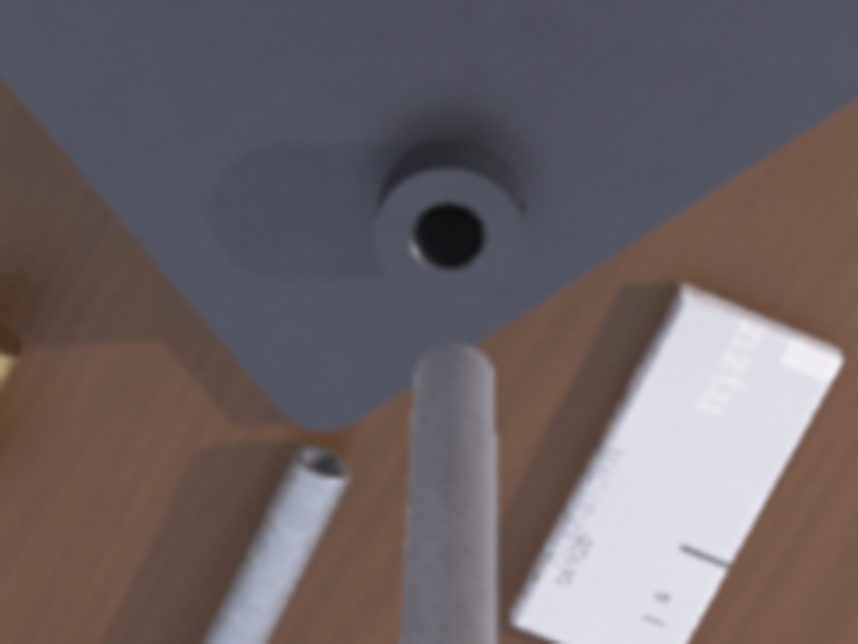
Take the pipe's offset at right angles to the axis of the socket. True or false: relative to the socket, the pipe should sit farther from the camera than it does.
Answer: True
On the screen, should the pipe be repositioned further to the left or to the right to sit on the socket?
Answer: It should be repositioned further to the left.
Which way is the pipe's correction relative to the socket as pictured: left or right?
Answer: Left
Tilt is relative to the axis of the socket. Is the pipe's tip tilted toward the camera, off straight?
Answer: Yes.
